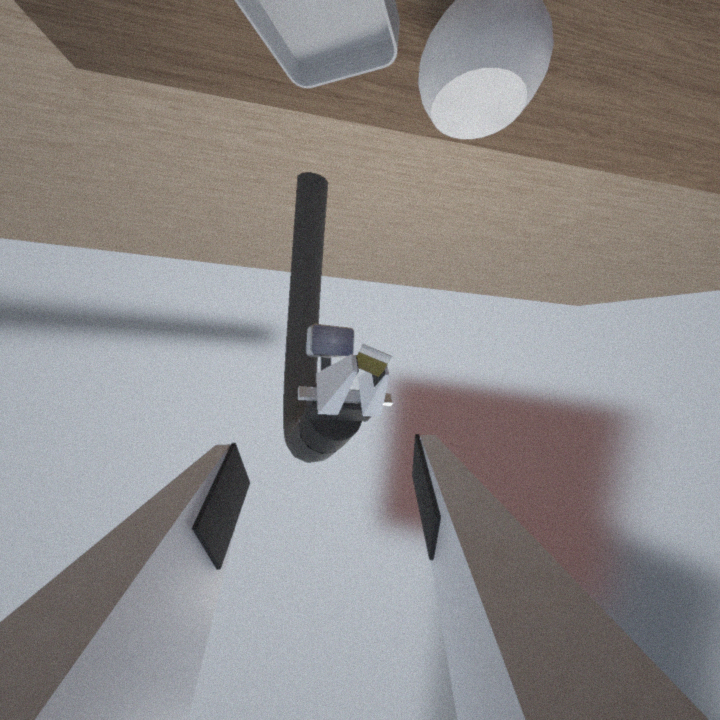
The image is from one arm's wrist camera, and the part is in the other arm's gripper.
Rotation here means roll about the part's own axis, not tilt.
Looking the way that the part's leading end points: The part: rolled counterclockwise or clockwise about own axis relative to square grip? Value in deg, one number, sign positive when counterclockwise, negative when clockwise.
24
